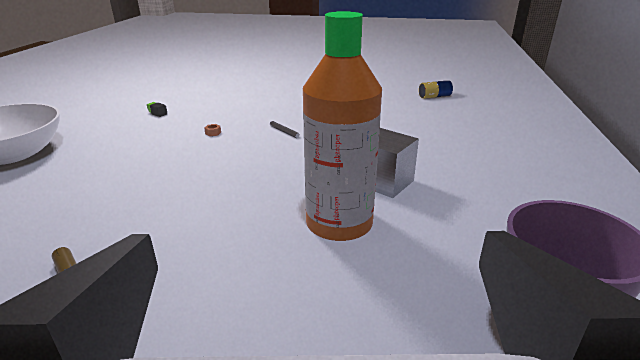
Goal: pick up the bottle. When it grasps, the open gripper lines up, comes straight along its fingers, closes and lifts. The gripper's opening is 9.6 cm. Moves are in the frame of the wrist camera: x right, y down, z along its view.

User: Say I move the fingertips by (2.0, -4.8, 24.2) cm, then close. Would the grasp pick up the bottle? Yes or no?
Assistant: Yes

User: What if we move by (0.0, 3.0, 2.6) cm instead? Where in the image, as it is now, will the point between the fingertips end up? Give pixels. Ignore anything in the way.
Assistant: (318, 322)

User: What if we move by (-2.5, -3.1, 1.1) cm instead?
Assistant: (240, 147)

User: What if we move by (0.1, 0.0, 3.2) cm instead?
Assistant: (321, 235)

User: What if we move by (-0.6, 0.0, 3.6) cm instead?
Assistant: (302, 233)

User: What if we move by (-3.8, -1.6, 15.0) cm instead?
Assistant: (260, 186)

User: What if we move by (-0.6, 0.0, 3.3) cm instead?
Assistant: (302, 234)
